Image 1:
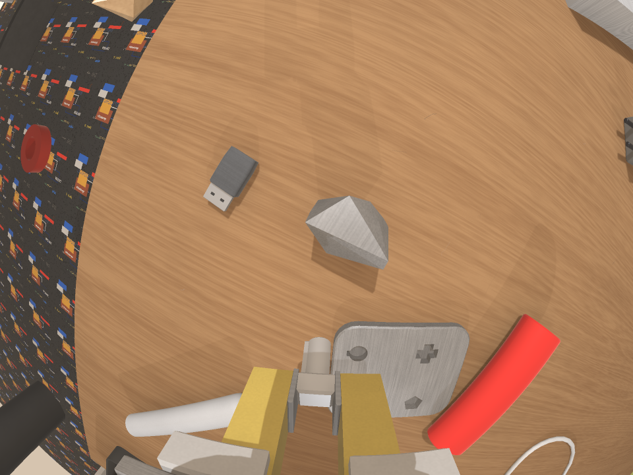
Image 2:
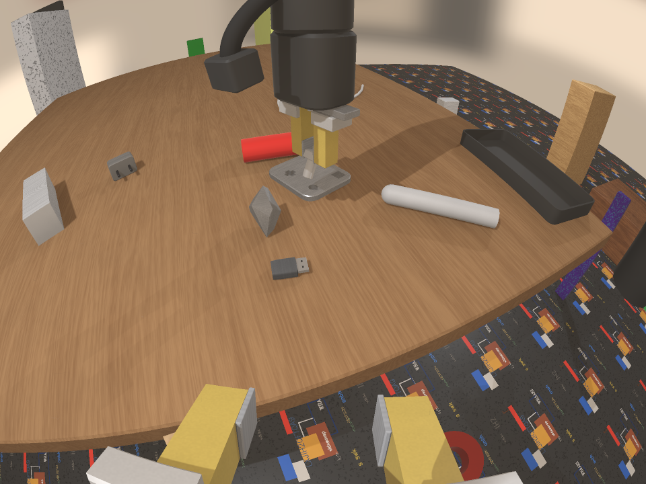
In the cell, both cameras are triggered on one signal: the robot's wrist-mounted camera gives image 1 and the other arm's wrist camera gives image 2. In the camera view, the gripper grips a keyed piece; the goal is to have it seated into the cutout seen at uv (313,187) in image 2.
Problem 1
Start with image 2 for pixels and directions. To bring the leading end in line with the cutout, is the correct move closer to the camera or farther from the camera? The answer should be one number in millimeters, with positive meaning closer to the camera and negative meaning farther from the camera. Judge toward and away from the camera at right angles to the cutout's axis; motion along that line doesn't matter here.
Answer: -33

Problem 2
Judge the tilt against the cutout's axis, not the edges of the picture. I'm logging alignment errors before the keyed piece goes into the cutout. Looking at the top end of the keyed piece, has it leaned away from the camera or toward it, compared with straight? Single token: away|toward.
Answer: away

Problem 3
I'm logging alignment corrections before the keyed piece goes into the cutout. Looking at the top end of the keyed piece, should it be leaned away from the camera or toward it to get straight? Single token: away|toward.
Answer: toward

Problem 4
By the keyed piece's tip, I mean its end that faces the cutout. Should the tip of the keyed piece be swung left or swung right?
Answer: It should be swung right.
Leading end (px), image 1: [319, 342]
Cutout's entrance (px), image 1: [358, 353]
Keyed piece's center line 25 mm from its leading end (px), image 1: [315, 399]
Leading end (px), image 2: [306, 176]
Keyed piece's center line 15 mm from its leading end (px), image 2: [311, 161]
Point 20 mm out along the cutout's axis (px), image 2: [312, 171]
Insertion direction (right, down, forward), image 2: [0.01, 0.72, 0.69]
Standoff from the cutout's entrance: 34 mm
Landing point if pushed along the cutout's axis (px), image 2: [307, 205]
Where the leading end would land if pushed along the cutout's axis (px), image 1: [322, 309]

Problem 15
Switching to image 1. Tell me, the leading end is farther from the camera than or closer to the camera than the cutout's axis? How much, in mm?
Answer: Closer, 29 mm

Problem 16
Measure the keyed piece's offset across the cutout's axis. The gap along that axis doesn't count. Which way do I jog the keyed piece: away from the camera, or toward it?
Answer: away

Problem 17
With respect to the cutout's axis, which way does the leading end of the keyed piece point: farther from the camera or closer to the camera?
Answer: Closer
